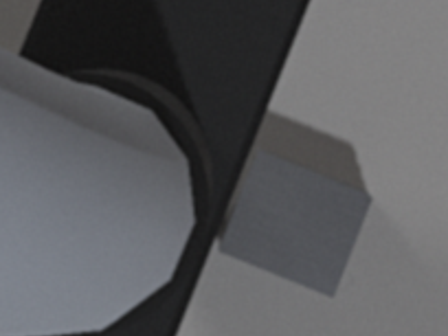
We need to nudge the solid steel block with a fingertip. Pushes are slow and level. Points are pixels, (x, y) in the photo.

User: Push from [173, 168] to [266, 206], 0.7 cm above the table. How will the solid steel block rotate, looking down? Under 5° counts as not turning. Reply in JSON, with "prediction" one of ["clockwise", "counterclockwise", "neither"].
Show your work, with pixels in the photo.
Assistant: In the photo, it goes mostly right.
The center of mass is at [294, 220].
The push's line passes through the center of mass.
Pushing right, through the center of mass, slides it with almost no turn.
Answer: {"prediction": "neither"}
